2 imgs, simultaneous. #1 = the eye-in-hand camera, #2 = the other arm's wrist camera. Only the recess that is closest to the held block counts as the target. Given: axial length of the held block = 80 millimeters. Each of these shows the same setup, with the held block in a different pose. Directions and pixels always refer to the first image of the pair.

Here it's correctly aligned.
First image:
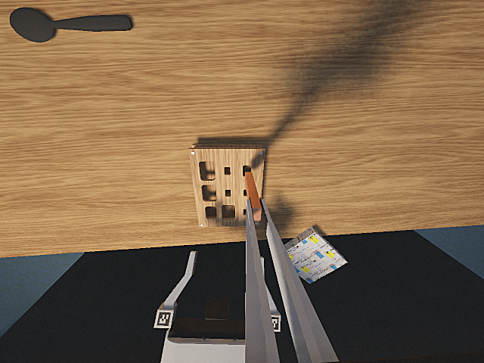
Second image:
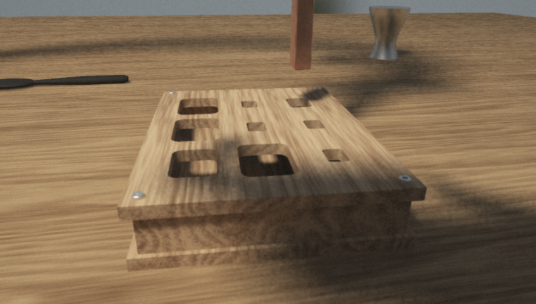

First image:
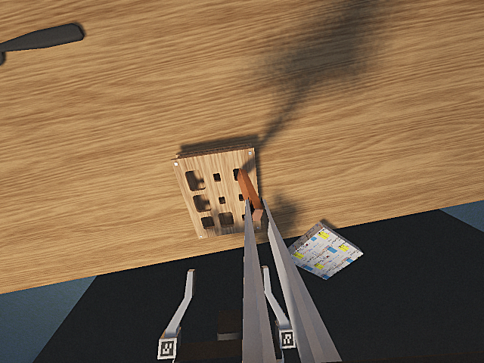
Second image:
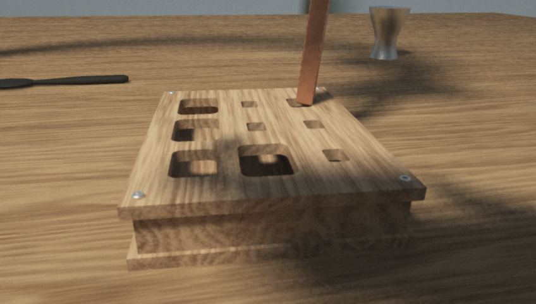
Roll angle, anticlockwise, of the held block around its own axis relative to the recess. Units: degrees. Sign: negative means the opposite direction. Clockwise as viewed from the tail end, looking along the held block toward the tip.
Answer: -20

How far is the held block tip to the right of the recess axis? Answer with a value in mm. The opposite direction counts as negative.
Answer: +4

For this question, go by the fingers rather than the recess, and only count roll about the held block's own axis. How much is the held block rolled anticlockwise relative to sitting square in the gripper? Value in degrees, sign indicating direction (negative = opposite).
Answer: -12

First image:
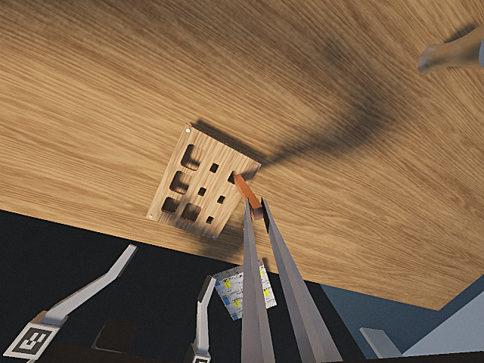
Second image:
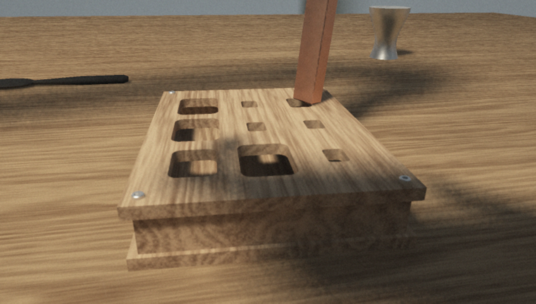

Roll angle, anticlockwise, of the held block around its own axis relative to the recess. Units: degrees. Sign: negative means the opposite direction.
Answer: +40

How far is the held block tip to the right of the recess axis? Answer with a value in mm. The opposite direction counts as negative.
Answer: +3

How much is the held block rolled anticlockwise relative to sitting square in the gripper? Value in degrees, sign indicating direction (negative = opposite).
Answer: +10
